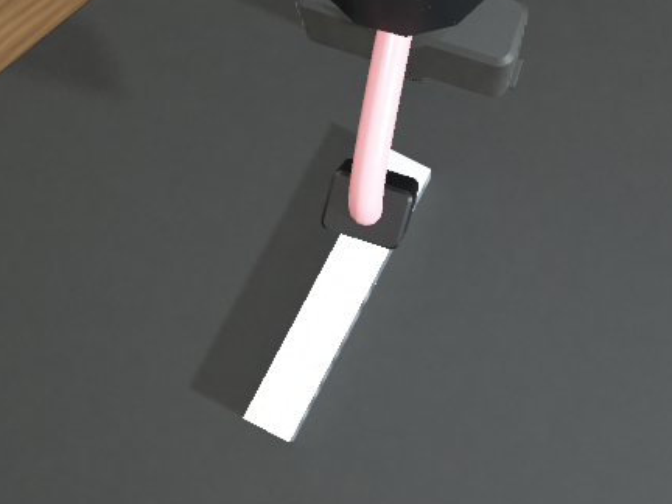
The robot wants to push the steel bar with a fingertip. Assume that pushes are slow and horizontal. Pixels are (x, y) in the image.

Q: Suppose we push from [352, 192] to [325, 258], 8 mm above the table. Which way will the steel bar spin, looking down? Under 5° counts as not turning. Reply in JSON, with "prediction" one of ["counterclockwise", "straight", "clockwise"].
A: {"prediction": "straight"}
